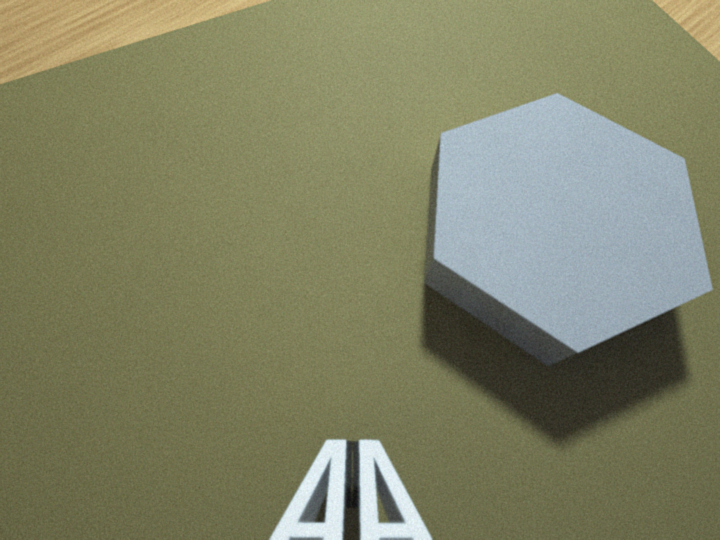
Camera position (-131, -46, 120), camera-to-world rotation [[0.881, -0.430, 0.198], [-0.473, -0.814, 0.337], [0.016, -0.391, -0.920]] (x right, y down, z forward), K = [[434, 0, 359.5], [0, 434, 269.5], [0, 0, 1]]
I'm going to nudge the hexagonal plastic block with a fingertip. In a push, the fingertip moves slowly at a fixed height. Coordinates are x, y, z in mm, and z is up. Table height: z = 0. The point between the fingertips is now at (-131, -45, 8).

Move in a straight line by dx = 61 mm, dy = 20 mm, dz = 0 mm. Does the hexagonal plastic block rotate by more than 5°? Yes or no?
No
